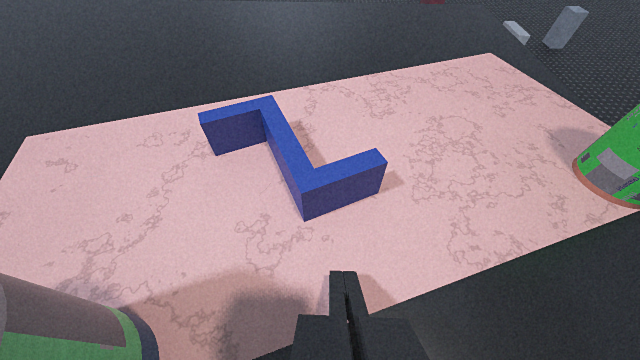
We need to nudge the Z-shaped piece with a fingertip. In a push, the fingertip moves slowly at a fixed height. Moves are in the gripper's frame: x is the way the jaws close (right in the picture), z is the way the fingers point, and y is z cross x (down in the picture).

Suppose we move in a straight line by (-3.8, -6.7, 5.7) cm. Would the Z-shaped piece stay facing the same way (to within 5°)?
Yes

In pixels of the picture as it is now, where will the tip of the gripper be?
(289, 158)

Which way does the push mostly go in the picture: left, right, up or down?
up

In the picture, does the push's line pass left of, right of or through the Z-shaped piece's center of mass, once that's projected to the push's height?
Through it
